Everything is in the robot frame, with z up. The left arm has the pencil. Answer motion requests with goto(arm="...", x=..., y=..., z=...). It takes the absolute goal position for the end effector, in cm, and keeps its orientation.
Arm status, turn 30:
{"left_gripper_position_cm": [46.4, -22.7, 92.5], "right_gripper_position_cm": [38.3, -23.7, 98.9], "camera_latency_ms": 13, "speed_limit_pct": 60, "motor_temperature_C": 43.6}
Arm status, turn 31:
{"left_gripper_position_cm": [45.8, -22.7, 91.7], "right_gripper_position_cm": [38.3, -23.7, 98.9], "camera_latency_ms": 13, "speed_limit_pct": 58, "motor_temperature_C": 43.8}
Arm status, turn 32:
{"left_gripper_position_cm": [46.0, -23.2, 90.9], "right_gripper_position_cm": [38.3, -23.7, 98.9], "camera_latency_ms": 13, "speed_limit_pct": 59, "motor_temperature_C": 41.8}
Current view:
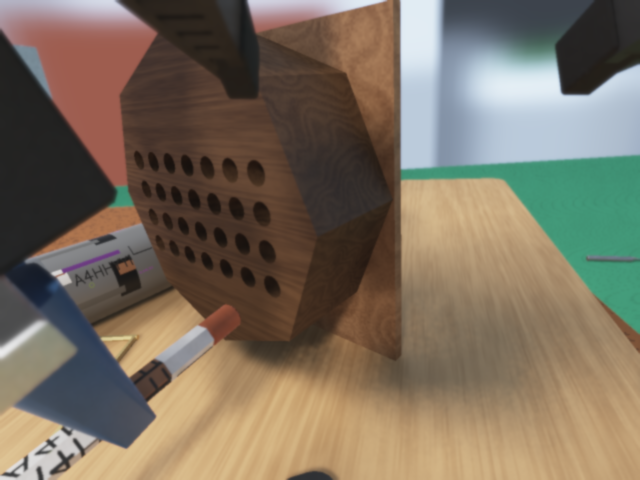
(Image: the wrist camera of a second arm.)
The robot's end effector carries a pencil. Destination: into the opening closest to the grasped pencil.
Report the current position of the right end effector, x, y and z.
[38.3, -23.7, 98.9]
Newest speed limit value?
59%
